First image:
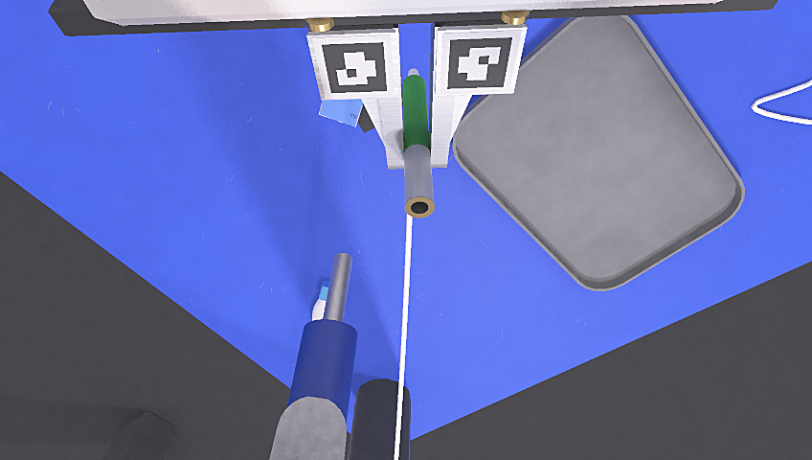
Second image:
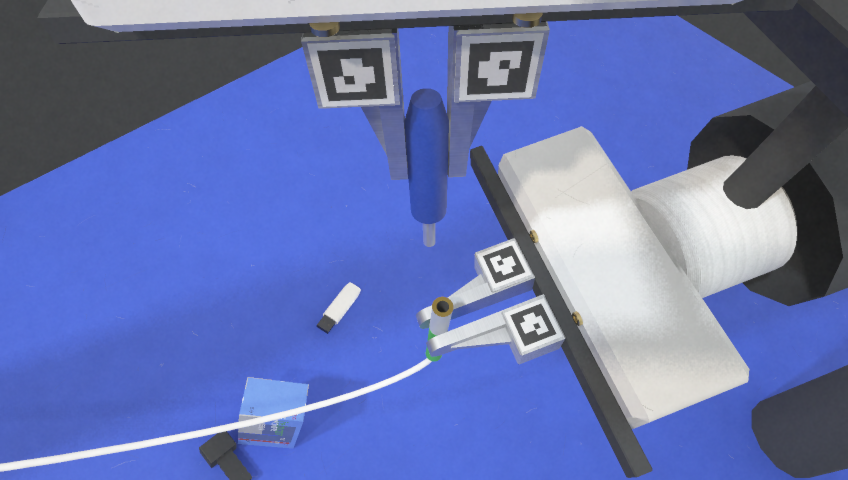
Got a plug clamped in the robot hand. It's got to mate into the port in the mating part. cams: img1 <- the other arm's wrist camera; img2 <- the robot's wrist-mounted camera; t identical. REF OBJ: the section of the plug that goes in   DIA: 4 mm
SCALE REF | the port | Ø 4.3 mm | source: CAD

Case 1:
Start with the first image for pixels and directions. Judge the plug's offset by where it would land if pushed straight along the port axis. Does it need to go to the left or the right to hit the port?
right
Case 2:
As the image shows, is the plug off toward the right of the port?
No
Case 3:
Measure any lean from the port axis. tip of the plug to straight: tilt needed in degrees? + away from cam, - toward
+3°
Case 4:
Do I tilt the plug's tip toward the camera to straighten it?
No.
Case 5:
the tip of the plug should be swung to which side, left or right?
left
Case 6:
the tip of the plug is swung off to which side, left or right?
right
